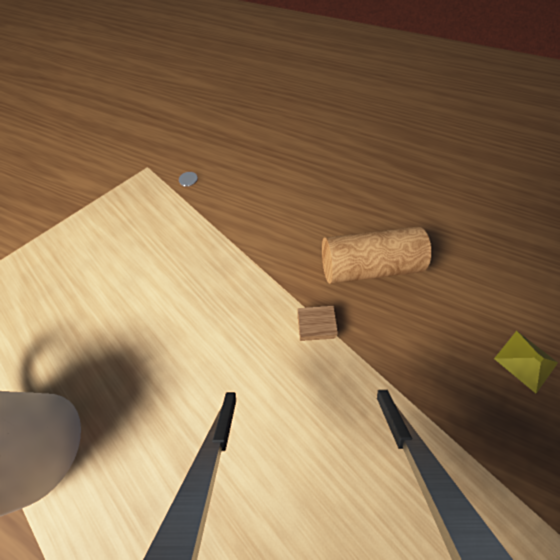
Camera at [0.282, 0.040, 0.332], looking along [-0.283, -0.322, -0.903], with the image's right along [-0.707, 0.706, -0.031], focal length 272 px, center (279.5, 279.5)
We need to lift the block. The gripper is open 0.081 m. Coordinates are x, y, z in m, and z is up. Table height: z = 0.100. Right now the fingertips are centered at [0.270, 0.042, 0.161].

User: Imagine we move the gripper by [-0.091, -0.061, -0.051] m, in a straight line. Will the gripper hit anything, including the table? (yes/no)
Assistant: yes

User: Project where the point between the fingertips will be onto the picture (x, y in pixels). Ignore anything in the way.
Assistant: [321, 269]

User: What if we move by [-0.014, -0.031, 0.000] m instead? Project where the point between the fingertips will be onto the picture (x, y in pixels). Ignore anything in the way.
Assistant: [284, 341]

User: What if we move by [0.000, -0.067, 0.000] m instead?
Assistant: [230, 316]
